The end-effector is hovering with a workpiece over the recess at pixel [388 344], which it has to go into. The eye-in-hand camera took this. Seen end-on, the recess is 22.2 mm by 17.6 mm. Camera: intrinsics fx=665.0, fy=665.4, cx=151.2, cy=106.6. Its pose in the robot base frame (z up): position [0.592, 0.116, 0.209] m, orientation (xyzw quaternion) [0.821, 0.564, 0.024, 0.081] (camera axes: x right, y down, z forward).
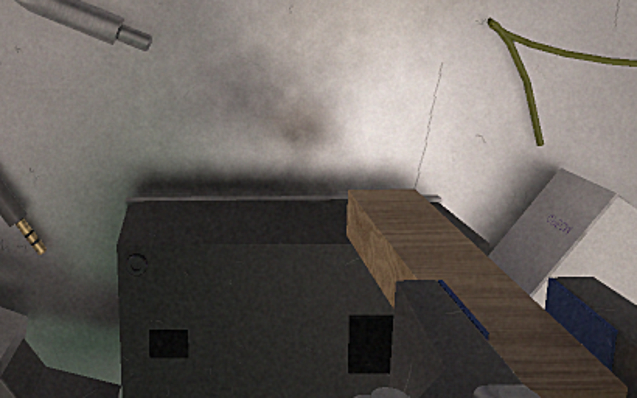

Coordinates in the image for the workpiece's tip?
(380, 211)
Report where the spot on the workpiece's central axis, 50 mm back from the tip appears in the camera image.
(460, 308)
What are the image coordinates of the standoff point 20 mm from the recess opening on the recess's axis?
(413, 385)
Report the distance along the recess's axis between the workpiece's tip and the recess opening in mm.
3.5 mm
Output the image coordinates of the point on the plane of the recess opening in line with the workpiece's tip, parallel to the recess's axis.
(376, 207)
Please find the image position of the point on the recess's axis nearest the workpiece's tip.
(392, 351)
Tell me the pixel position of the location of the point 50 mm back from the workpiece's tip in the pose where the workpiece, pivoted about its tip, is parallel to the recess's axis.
(455, 295)
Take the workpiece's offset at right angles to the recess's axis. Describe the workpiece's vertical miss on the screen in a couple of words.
Too far up
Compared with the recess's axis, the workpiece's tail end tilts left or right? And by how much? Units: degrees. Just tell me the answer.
right, 1.3°
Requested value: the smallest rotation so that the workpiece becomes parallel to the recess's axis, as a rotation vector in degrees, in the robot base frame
[0, -3, 0]
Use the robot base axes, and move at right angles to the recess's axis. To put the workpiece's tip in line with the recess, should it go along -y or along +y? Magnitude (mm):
-y, 9.2 mm
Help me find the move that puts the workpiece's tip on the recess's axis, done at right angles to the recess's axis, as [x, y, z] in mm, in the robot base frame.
[38.8, -9.2, 0.0]
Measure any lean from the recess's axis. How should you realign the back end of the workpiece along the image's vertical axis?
Tilt it up
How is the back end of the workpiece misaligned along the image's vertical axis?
Tilted down
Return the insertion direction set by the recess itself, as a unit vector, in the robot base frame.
[0.00, 0.00, -1.00]
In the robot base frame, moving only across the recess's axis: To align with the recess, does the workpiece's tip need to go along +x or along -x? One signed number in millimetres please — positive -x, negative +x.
-38.8
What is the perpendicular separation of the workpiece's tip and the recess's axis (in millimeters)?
39.8 mm
